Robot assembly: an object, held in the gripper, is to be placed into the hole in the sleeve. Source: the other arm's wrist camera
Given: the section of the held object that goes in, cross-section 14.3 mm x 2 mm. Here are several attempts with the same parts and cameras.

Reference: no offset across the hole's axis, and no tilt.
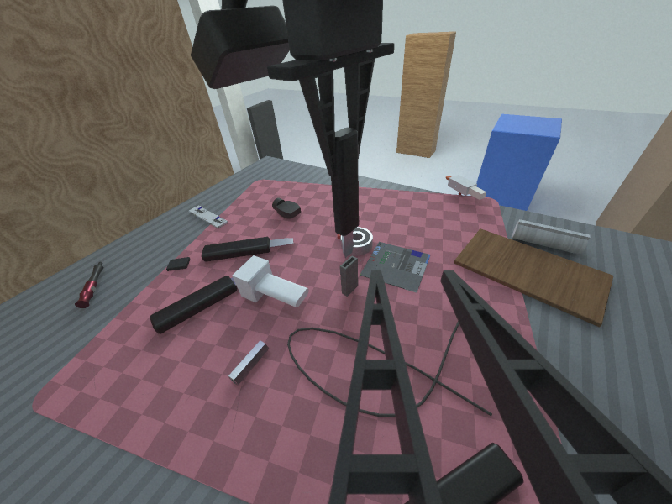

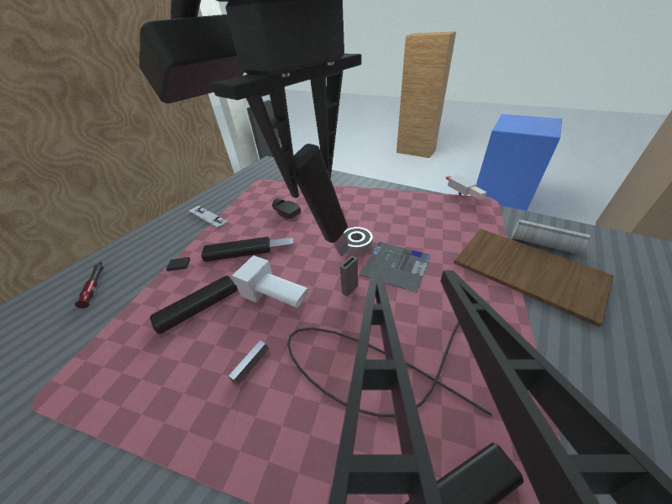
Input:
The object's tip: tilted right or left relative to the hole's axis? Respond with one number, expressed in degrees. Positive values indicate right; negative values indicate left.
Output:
+11.7
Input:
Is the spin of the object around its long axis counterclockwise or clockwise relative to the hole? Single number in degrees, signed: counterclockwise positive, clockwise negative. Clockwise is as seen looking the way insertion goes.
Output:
0.0
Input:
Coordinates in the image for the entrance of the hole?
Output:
[348, 262]
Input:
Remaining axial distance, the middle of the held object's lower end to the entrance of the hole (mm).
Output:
11.8 mm

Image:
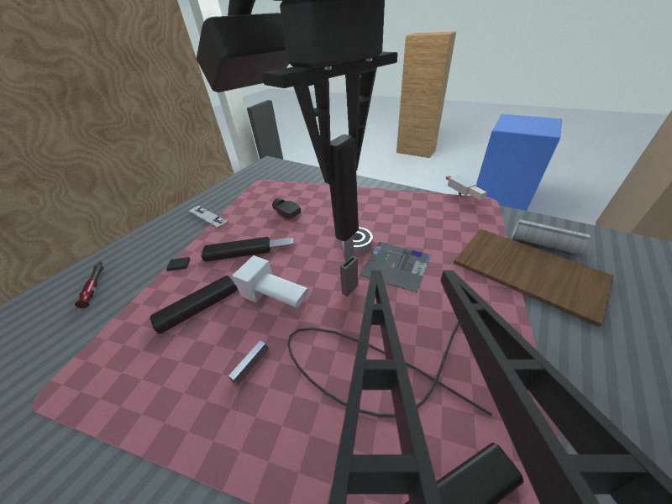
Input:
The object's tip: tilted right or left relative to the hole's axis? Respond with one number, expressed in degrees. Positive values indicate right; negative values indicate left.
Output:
+1.4
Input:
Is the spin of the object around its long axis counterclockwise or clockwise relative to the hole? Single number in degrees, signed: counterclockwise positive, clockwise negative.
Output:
+2.2
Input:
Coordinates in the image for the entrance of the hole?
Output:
[348, 262]
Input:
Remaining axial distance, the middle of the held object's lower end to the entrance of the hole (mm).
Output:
6.2 mm

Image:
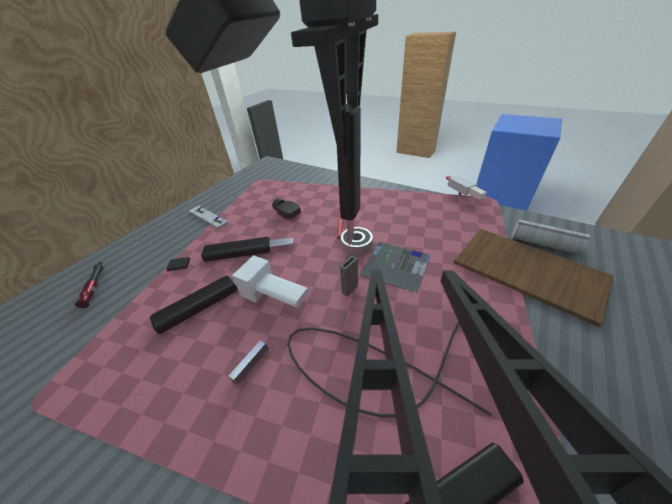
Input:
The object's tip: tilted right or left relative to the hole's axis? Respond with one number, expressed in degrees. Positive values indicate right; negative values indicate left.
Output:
-0.7
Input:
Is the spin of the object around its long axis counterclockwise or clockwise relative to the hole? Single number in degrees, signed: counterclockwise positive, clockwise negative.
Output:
+20.7
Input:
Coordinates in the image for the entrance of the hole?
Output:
[348, 262]
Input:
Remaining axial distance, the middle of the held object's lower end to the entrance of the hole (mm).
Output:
24.3 mm

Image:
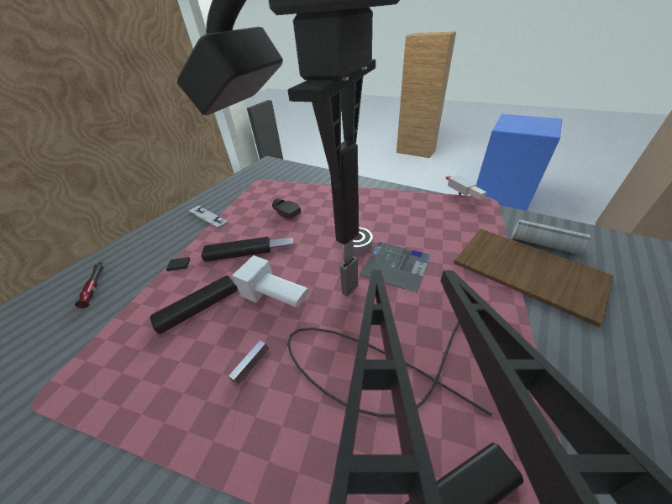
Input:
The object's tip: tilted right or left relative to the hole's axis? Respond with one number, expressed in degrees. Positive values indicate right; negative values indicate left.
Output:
+0.1
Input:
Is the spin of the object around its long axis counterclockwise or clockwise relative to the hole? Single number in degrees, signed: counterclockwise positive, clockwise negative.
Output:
0.0
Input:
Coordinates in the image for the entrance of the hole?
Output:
[348, 262]
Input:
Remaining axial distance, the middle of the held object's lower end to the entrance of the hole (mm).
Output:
0.4 mm

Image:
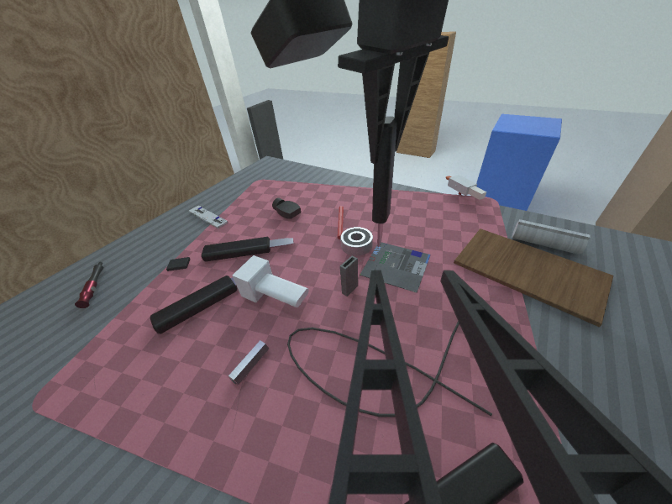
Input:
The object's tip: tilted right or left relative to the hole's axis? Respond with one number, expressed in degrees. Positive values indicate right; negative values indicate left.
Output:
-0.3
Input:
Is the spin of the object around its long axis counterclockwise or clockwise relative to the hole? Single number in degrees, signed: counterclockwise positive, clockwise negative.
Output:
+20.1
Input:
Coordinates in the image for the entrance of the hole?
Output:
[348, 262]
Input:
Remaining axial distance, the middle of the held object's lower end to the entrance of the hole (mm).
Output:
10.9 mm
